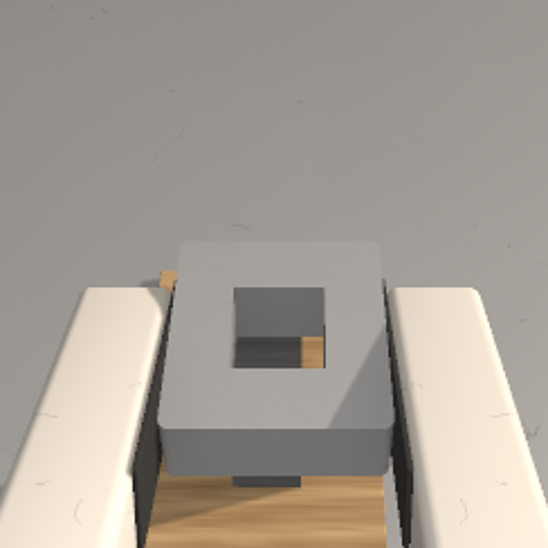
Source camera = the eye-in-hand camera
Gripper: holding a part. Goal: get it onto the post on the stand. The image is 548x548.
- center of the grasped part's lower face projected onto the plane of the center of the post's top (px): (279, 381)
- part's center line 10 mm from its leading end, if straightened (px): (278, 329)

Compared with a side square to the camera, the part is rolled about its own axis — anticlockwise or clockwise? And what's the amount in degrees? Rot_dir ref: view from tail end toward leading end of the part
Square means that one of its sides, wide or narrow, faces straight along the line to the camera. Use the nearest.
2° clockwise
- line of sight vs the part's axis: 33°

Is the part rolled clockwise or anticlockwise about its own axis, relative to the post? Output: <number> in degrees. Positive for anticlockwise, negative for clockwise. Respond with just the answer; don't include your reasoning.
1
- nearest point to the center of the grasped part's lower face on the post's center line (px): (263, 315)
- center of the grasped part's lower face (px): (279, 375)

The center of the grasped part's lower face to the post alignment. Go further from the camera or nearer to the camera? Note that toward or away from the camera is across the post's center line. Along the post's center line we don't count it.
further

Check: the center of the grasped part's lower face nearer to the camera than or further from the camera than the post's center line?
nearer
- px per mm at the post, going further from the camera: 6.2
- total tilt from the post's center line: 1°
